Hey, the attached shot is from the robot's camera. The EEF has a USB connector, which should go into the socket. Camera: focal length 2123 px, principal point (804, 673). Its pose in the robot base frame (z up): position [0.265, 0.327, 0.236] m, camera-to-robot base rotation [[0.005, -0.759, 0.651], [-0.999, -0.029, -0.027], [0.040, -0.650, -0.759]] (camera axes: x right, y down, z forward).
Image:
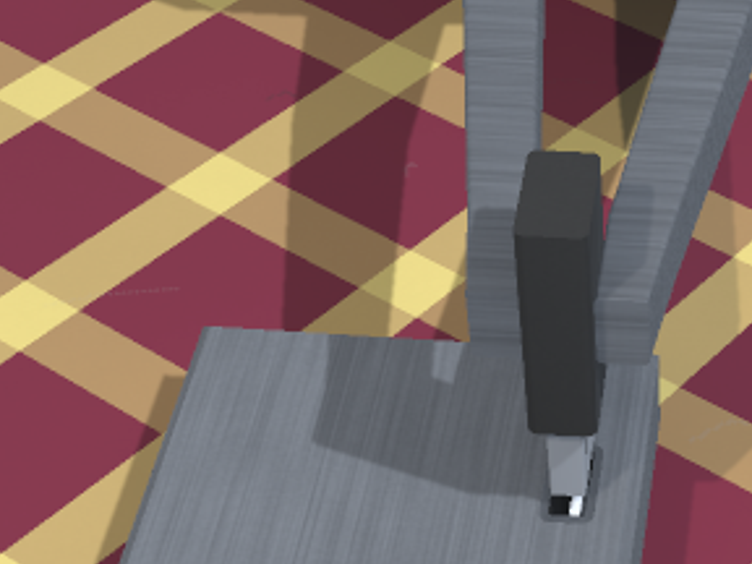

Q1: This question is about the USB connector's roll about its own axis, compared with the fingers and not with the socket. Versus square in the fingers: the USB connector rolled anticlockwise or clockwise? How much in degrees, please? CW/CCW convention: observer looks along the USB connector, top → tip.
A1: 0°

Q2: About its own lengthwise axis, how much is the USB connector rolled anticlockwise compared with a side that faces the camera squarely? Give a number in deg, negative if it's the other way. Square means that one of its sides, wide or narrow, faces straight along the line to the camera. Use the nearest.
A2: -8
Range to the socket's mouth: 27.7 cm
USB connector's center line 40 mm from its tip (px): (558, 211)
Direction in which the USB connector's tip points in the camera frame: [-0.04, 0.65, 0.76]
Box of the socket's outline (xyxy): [547, 449, 595, 517]

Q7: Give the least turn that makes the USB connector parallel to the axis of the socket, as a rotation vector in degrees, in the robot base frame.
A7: [0, 0, 0]
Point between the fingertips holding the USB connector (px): (558, 329)
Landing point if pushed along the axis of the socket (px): (573, 473)
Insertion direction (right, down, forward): [-0.04, 0.65, 0.76]
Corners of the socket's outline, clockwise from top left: (559, 449), (595, 451), (584, 517), (547, 515)
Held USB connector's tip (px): (572, 464)
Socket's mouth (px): (571, 482)
